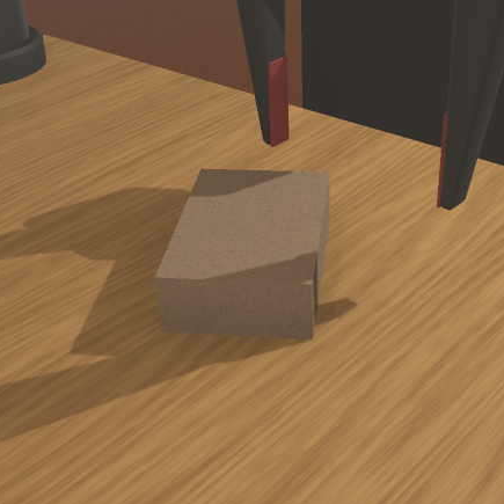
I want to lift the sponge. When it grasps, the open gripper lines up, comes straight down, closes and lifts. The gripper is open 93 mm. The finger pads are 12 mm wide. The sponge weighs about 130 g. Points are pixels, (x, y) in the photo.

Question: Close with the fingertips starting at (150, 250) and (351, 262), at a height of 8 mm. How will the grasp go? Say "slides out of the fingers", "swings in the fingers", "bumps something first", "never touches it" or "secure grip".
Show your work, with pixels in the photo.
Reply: Way in: clear.
The fingers overlap it by 19 mm from their tips.
Width at the pads: 63 mm
Once gripped, the pads press on it head-on.
Weight: about 130 g
Center of mass: (251, 246), 1 mm horizontally from the middle of where it's gripped
The pads can hold that.
Answer: secure grip
